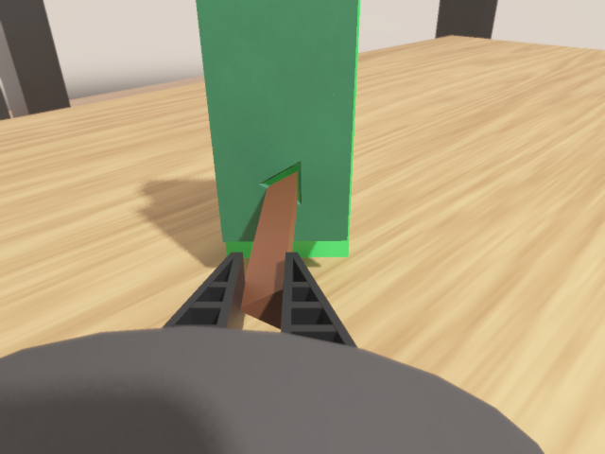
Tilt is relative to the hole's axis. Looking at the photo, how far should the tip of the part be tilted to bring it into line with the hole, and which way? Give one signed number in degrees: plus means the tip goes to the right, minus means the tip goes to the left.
-2.2°

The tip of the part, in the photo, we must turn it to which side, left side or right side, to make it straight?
left

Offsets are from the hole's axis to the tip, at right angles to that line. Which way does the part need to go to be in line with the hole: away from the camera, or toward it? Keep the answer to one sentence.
It needs to go toward the camera.
